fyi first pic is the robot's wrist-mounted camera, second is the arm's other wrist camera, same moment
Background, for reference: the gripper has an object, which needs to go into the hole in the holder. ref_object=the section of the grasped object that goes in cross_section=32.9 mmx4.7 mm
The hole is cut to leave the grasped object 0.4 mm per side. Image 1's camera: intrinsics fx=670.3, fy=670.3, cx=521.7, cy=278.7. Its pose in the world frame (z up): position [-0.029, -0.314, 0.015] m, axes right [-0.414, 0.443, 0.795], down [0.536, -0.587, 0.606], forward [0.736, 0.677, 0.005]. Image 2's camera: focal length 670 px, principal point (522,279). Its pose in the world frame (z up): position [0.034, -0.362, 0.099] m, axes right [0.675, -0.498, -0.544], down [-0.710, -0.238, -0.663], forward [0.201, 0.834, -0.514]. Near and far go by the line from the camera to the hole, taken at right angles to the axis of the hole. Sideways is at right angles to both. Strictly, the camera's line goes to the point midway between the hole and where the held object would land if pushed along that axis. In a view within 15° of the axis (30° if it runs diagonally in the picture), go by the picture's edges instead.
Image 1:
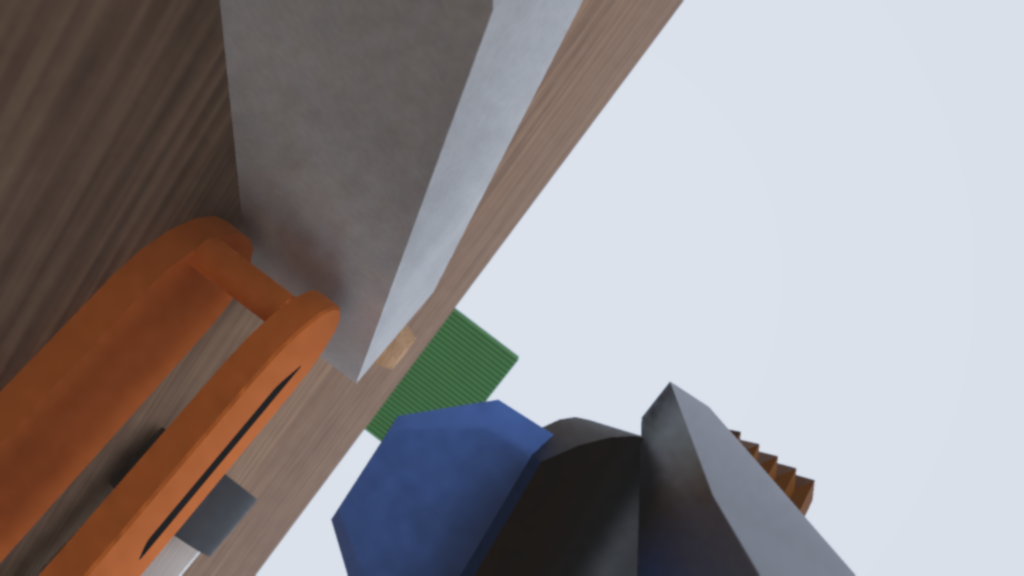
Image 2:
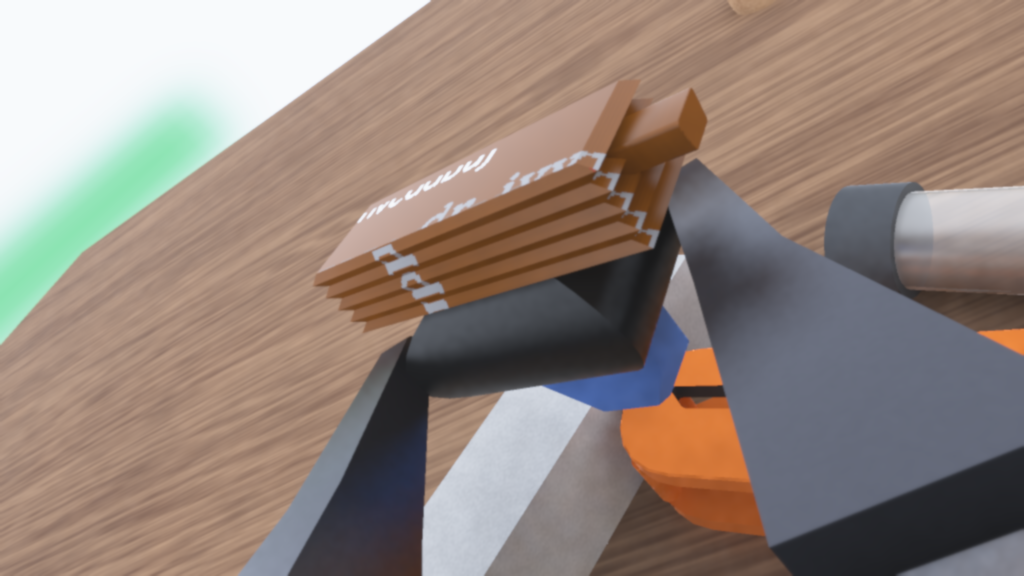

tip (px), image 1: (364,468)
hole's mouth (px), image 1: (219,459)
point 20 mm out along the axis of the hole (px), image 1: (331,544)
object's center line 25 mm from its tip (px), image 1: (527,568)
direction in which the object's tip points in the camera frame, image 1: [-0.83, -0.55, -0.08]
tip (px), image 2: (631,403)
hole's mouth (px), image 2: (748,396)
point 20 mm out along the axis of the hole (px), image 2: (705,330)
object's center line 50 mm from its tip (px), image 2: (450,191)
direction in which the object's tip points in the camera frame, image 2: [0.59, 0.69, 0.43]
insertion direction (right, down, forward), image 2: [0.54, 0.66, 0.51]
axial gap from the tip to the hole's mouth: 17.2 mm
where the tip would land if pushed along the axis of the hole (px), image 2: (674,455)
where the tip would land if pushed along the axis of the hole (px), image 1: (257,386)
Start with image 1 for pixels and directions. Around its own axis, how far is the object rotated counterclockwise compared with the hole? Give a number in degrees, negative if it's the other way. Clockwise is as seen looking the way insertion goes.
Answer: 3
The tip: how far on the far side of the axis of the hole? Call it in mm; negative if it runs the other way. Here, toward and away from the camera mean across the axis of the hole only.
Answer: -14.8
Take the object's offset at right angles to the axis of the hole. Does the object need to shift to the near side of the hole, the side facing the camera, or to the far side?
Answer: far
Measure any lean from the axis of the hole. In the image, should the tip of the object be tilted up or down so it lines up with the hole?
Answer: up
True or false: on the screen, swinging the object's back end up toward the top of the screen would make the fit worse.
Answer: True
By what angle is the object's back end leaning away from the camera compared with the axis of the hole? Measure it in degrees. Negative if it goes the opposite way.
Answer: 2
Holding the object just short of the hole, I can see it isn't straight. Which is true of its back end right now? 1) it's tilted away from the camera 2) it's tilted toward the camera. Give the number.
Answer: 1
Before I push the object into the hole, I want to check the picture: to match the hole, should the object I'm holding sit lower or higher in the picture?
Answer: lower
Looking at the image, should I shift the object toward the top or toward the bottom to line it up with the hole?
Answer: Shift it toward the bottom of the image.
